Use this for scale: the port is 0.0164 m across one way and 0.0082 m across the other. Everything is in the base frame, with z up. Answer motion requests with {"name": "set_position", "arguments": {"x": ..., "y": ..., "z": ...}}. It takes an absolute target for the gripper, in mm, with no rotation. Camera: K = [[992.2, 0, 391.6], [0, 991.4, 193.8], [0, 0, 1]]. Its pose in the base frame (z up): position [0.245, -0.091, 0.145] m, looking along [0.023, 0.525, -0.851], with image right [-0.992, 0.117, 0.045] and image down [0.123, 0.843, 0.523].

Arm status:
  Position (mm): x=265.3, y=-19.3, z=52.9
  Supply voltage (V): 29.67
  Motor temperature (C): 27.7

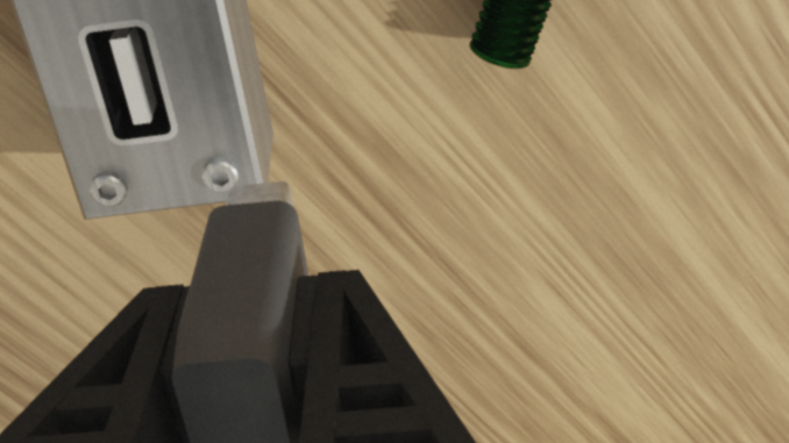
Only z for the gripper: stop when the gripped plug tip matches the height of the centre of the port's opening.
{"name": "set_position", "arguments": {"x": 265.3, "y": -19.3, "z": 35.8}}
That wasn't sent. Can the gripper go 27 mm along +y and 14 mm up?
{"name": "set_position", "arguments": {"x": 265.3, "y": 7.7, "z": 66.9}}
